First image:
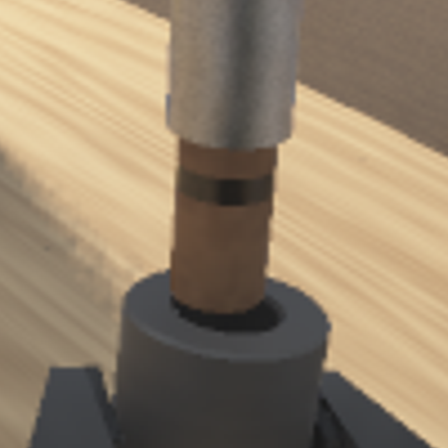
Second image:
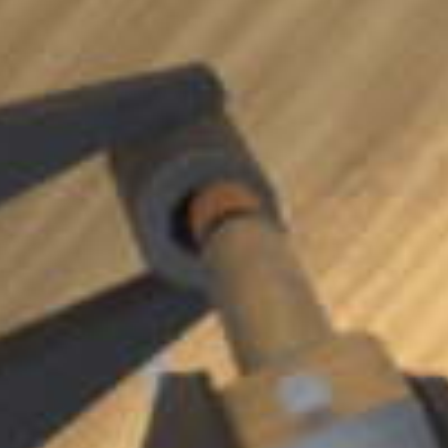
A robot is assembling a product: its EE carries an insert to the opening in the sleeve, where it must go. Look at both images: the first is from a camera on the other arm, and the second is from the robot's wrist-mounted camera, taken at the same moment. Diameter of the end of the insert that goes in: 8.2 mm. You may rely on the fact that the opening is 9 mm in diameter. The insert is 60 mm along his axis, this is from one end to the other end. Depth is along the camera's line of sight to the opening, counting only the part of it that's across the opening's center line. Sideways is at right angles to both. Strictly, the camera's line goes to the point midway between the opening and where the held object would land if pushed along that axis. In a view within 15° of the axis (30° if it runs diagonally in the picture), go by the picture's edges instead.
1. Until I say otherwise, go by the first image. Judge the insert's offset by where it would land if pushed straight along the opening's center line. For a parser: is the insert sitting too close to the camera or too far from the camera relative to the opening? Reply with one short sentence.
It is too far from the camera.

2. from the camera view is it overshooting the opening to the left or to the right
to the left

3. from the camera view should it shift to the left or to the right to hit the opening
to the right

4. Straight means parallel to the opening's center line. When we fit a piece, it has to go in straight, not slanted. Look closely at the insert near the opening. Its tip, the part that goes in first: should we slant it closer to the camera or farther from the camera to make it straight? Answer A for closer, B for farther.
A

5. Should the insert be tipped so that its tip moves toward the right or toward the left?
Its tip should move toward the left.

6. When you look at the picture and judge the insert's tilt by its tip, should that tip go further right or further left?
The tip should go further left.
